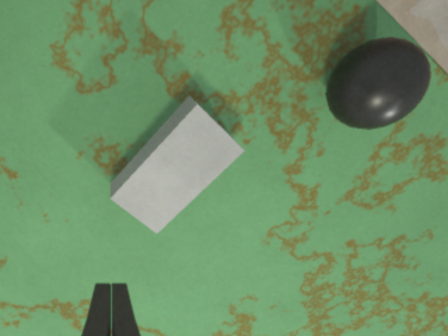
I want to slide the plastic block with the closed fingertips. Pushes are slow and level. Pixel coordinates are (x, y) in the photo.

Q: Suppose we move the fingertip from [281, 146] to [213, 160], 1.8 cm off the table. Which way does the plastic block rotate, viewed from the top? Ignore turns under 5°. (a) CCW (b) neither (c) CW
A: a
